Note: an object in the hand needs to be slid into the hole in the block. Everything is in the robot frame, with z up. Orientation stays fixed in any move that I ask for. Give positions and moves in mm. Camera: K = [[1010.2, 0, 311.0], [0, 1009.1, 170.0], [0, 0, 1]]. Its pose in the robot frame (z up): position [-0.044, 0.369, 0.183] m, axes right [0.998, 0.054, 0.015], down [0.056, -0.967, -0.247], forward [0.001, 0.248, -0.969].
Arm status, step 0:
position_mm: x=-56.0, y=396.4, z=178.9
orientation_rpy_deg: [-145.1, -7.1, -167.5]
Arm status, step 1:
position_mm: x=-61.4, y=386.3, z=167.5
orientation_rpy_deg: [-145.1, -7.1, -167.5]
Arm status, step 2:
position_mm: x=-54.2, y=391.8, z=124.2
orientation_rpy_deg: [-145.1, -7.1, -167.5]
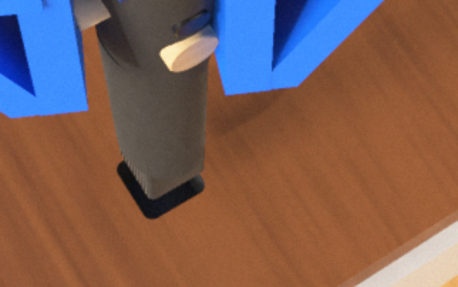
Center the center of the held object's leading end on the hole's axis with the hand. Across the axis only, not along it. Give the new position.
x=-54.4, y=391.6, z=124.2
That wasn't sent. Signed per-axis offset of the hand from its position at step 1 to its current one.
x=7.2, y=5.5, z=-43.3
